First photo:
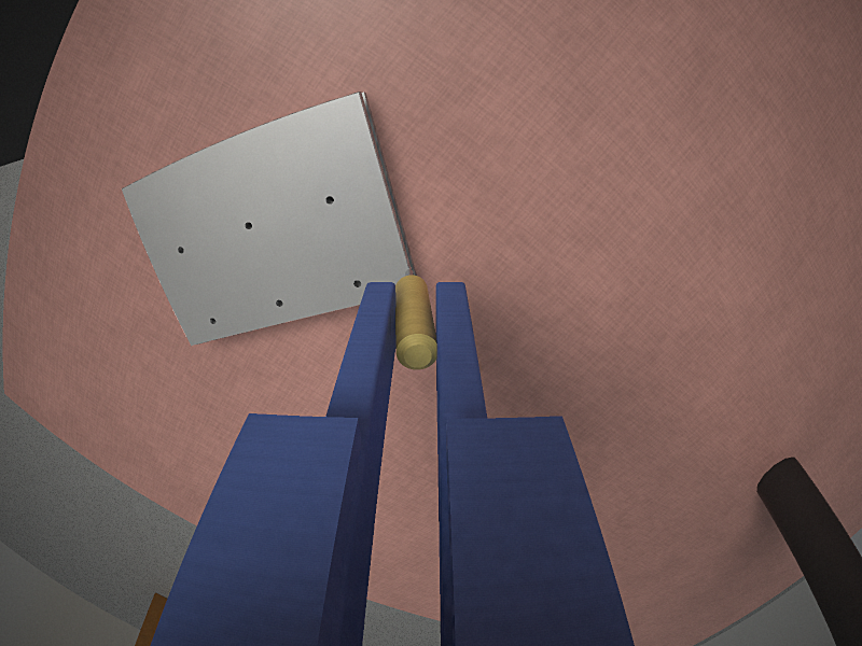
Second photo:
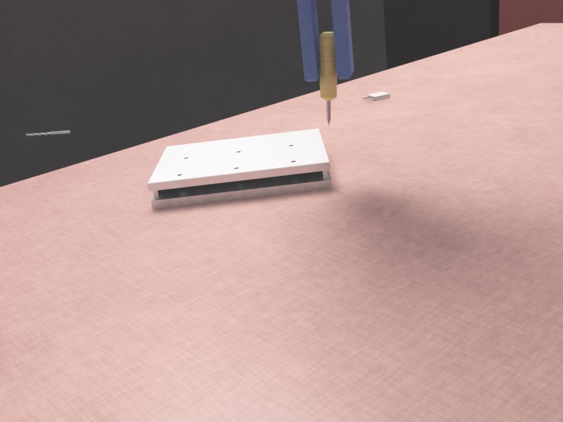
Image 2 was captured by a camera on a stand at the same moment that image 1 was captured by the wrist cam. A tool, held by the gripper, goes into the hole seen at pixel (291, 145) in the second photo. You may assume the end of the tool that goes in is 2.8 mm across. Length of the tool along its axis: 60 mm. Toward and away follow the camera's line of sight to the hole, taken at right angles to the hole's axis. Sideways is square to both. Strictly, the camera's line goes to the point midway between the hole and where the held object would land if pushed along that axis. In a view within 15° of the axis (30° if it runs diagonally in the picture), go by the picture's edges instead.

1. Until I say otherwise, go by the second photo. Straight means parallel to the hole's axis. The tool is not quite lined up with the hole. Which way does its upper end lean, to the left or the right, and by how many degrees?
To the right, 4.6°

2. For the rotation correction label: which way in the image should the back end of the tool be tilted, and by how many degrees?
Left, 4.6°

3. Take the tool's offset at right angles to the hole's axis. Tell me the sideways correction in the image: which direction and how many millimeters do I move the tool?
Left, 27.3 mm

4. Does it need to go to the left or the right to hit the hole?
left

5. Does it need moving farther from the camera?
Yes.
